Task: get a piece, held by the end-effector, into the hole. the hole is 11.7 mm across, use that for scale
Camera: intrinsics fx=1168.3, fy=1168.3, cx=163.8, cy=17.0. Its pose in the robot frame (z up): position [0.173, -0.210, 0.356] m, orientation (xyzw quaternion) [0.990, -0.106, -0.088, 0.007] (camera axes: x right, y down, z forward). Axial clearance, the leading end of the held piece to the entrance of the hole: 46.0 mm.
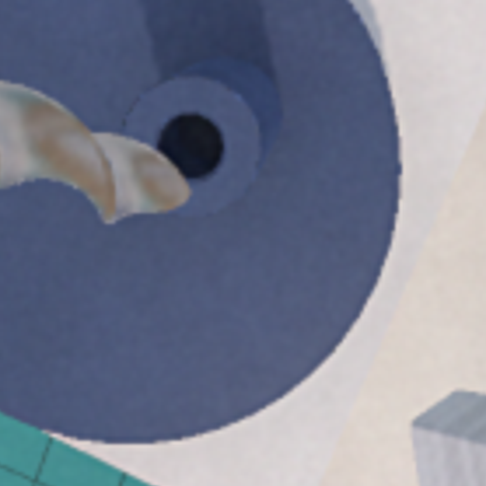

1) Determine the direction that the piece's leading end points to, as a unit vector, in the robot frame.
[0.14, -0.35, -0.93]
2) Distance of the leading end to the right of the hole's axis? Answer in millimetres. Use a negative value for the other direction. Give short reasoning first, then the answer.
Leading end at (152, 194), hole at (189, 146)
Gap along the axis ≈ 46.0 mm
Pushed straight in, it lands at (200, 146)
Its miss has a component of 10.8 px to the right
Scale that way ≈ 5.65 px/mm
Offset = 10.8 / 5.65 = 1.9 mm
So: 1.9
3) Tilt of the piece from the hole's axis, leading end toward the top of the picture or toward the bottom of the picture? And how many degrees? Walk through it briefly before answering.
Leading end at (152, 194)
30 mm back along its center line: (53, 154)
If it were straight, that would be at (103, 243)
The difference has a component of 83.5 px toward the top of the picture
At about 8.85 px/mm, that's 83.5 / 8.85 = 9.4 mm
Its rear end leans asin(9.4 / 30) = 18° that way, so its leading end points toward the bottom of the picture
So: 18° down
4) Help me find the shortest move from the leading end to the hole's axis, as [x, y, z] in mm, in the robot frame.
[-1.9, 0.3, 0.0]
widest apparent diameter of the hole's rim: 67 px
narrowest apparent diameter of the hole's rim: 65 px
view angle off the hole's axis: 12°
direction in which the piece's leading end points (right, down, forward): [0.37, 0.29, 0.88]
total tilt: 22°
